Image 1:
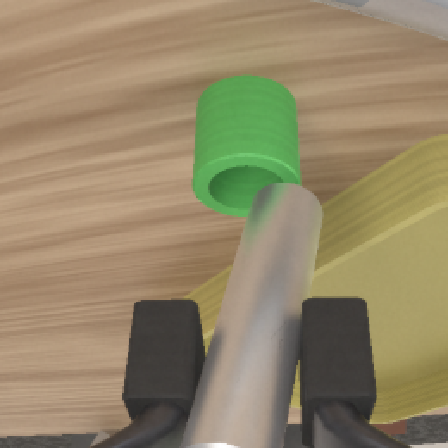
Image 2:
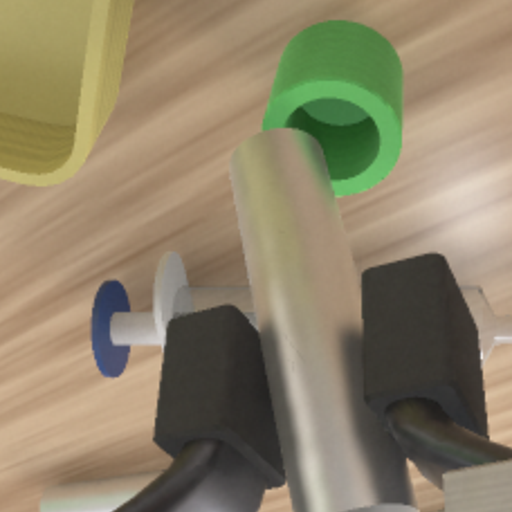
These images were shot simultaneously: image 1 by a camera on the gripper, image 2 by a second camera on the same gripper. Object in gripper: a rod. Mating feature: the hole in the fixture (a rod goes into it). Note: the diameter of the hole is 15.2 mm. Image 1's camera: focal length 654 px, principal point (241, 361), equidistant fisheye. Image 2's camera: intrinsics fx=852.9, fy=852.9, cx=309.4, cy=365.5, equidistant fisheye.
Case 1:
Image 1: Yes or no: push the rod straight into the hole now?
No. Tilt the rod's rear end 10° right and 18° farther from the camera, pivoting on its leading end. Shift the rod 8.2 mm left and 2.2 mm closer to the camera. Then push it straight in.
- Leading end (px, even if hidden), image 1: (288, 205)
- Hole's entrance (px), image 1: (246, 188)
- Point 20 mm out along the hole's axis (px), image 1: (246, 276)
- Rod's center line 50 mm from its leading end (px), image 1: (240, 410)
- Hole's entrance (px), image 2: (331, 140)
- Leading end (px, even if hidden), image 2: (274, 153)
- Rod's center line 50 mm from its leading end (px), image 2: (341, 449)
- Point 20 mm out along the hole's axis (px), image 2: (319, 217)
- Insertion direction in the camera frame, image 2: [0.10, -0.73, 0.68]
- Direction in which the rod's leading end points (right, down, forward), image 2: [-0.19, -0.85, 0.50]
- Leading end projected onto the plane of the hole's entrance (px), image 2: (276, 144)
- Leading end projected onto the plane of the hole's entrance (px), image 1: (287, 194)
